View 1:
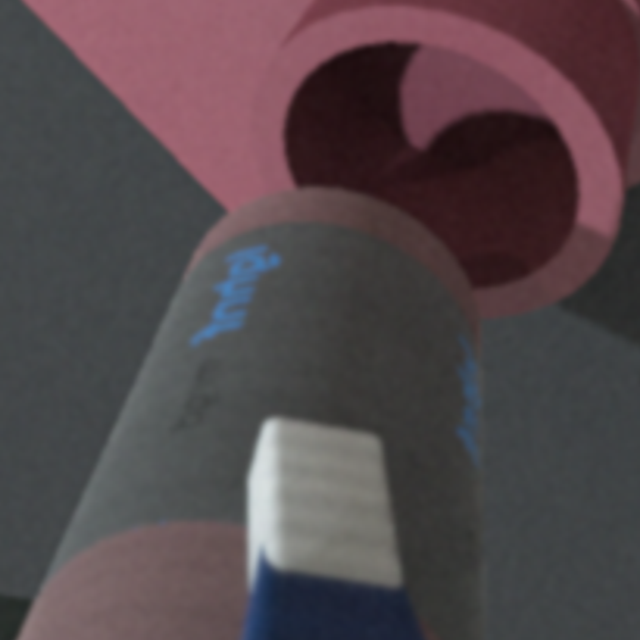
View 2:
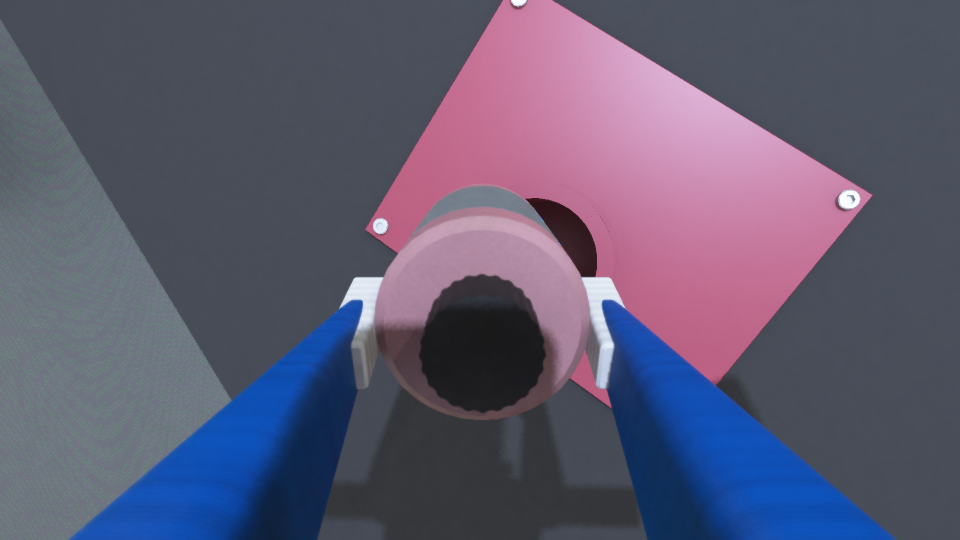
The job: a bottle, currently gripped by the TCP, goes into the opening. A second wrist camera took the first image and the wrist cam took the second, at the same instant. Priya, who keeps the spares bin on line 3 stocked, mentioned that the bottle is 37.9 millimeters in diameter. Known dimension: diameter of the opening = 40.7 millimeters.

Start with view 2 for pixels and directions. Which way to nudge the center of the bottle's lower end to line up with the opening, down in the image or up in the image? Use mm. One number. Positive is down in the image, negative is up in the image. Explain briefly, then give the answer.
Leading end at [482, 247], opening at [532, 261]
Gap along the axis ≈ 17.5 mm
Pushed straight in, it lands at [494, 245]
Its miss has a component of 15.9 px up in the image
Scale that way ≈ 3.08 px/mm
Offset = 15.9 / 3.08 = 5.2 mm
=> 5.2
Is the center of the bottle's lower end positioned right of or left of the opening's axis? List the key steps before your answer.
Leading end at [482, 247], opening at [532, 261]
Gap along the axis ≈ 17.5 mm
Pushed straight in, it lands at [494, 245]
Its miss has a component of 38.2 px left
Scale that way ≈ 3.04 px/mm
Offset = 38.2 / 3.04 = 12.6 mm
=> left
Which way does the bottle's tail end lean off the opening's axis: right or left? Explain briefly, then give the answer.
Leading end at [482, 247]
50 mm back along its center line: [482, 298]
If it were straight, that would be at [425, 259]
The difference has a component of 54.0 px right
At about 4.77 px/mm, that's 54.0 / 4.77 = 11.3 mm
Its tail end leans asin(11.3 / 50) = 13° that way, so its leading end points left
=> right
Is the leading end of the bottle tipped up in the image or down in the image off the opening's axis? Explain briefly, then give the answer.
Leading end at [482, 247]
50 mm back along its center line: [482, 298]
If it were straight, that would be at [425, 259]
The difference has a component of 38.6 px down in the image
At about 4.93 px/mm, that's 38.6 / 4.93 = 7.8 mm
Its tail end leans asin(7.8 / 50) = 9° that way, so its leading end points up in the image
=> up
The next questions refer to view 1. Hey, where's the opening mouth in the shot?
[423, 171]
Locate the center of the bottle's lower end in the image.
[330, 312]
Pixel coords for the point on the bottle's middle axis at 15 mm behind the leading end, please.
[313, 392]
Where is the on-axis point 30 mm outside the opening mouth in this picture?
[355, 337]
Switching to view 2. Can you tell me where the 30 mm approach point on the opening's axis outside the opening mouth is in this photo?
[517, 270]
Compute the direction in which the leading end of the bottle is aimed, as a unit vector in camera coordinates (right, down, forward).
[0.00, -0.25, 0.97]
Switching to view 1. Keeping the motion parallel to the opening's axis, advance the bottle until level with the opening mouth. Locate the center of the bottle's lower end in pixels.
[370, 223]
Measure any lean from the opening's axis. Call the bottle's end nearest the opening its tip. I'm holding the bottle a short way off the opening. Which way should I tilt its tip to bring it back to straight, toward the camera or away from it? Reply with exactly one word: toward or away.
toward
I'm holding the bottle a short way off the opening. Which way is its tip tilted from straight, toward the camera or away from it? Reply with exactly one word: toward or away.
away
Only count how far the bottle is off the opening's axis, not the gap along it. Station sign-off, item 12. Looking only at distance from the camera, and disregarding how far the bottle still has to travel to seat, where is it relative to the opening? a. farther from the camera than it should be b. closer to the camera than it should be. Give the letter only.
a
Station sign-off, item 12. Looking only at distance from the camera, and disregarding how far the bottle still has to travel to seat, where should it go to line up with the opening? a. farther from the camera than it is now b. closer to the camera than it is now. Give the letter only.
b
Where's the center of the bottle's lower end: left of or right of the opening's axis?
left
